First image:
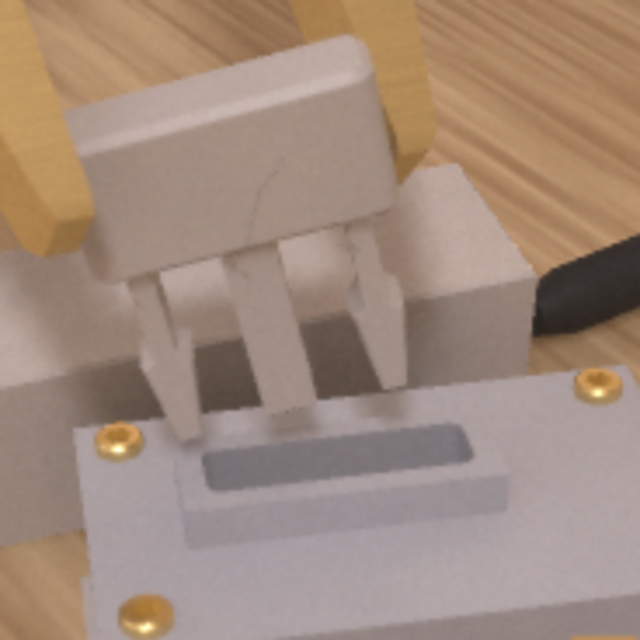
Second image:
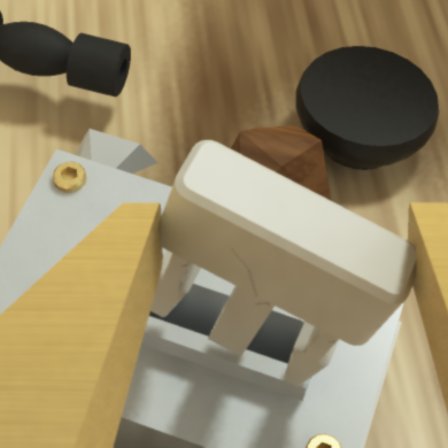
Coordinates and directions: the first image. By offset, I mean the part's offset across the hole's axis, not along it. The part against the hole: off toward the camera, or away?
away
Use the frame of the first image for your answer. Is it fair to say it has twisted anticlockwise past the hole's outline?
No
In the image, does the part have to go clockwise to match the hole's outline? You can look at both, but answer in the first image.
No.
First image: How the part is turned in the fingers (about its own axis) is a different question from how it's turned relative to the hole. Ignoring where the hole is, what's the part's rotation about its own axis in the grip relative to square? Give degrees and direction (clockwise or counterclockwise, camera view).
23° clockwise
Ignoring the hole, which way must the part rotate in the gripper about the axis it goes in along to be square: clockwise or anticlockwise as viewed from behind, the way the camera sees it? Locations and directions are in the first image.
anticlockwise
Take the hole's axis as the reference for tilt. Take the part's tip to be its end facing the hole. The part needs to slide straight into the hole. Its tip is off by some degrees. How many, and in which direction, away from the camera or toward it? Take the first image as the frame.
3 degrees, away from the camera.
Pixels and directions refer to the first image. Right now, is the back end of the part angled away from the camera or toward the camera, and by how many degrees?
Toward the camera, 3 degrees
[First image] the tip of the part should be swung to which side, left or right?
left
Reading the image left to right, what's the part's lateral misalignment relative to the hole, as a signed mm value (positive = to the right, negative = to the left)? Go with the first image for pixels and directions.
-6 mm
